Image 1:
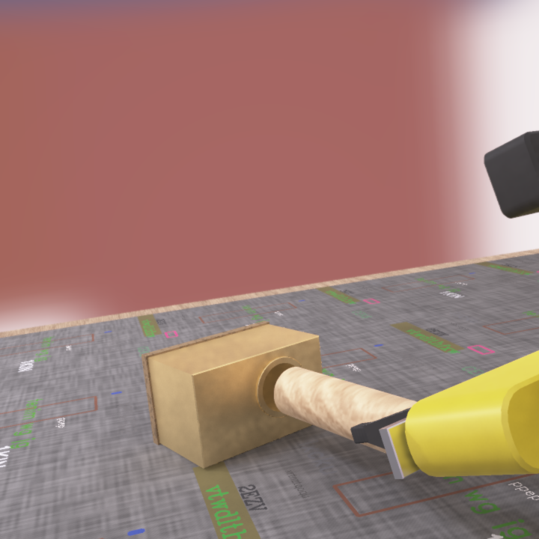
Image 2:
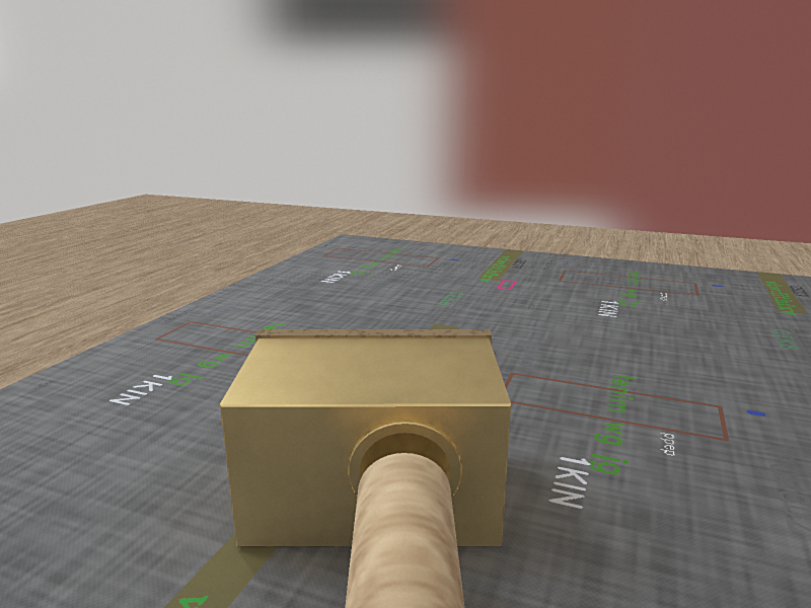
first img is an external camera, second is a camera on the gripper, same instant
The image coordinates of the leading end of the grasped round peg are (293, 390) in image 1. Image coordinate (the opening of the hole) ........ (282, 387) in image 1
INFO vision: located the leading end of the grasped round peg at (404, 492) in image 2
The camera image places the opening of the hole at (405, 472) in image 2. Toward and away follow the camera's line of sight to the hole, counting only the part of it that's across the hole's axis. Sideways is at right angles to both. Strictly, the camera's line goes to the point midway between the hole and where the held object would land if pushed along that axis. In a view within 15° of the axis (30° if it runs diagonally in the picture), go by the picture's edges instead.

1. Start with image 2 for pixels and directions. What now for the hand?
It's lined up and straight, so guide it straight in.
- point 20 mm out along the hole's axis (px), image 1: (301, 393)
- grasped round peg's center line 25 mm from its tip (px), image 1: (317, 399)
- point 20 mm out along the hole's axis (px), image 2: (405, 508)
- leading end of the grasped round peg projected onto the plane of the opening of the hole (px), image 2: (404, 472)
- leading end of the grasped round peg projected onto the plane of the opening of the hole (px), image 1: (282, 387)

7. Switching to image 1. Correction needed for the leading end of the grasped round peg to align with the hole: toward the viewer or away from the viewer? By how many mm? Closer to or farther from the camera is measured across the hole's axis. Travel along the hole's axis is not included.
0 mm
